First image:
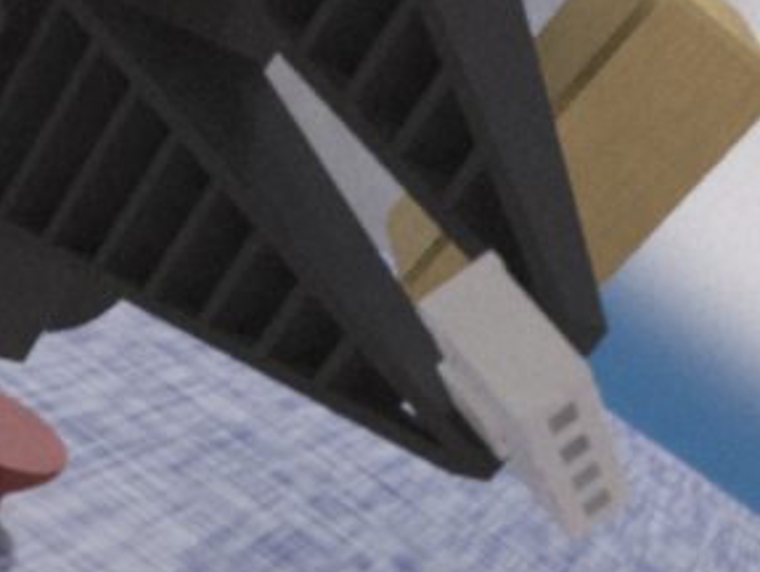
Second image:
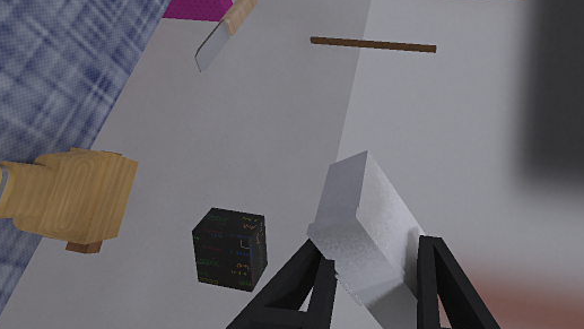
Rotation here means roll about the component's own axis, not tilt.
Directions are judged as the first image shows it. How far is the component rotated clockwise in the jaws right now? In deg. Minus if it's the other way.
32
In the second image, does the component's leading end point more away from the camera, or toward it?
away
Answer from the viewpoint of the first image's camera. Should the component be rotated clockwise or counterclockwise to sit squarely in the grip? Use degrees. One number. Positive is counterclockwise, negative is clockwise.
32
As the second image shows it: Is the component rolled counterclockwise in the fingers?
yes
